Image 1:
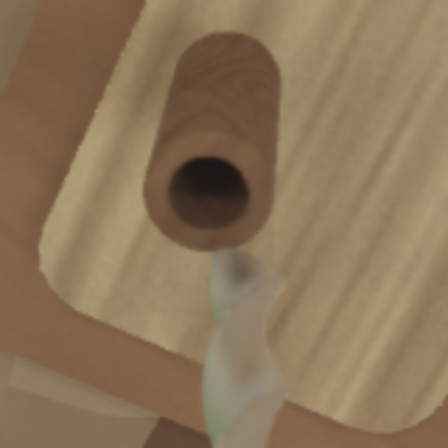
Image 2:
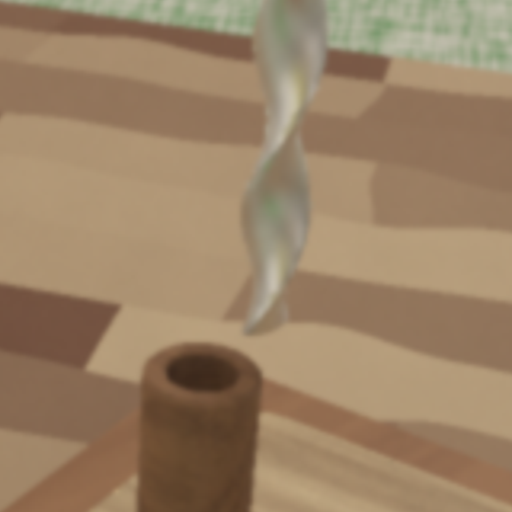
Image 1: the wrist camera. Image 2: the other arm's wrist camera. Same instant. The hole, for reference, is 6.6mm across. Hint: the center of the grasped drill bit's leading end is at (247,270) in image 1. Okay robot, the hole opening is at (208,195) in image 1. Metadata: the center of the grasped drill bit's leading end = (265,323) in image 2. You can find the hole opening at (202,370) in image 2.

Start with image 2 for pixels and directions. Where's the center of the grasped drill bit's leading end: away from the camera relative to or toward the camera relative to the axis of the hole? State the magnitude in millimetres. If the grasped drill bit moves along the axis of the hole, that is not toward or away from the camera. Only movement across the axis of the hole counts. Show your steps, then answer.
Image 2: leading end at (265,323), hole at (202,370)
Image 1: leading end at (247,270), hole at (208,195)
Let g be the gap along the axis, d the offset away from image 2's camera, and s the offset to the right in image 2
s ≈ 5.3 mm
In image 2 it looks 4.5 mm out along the axis: 0.85 g + 0.52 d - 0.01 s = 4.5
In image 1 it looks 4.2 mm across the axis (right is positive): 0.97 d + 0.25 s = 4.2
Solving: g = 3.5 mm, d = 3.0 mm
Final answer: Away, 3.0 mm

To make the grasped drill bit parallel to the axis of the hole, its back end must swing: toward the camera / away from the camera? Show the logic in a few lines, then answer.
If it were straight, the grasped drill bit would be seen about 60° from end-on
It's seen about 62° from end-on
Its back end leans 62 - 60 = 2° away from the camera, so its leading end points toward the camera
Final answer: Toward

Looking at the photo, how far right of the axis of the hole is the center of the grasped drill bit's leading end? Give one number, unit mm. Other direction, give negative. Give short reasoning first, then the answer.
Leading end at (265,323), hole at (202,370)
Gap along the axis ≈ 3.6 mm
Pushed straight in, it lands at (262,358)
Its miss has a component of 58.7 px right
Scale that way ≈ 11.16 px/mm
Offset = 58.7 / 11.16 = 5.3 mm
Final answer: 5.3
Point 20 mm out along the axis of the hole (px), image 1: (187,311)
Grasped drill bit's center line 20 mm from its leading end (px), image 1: (246,402)
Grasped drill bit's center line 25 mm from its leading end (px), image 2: (289,53)
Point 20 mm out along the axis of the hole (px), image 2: (215,165)
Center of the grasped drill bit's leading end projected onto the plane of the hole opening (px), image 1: (249,250)
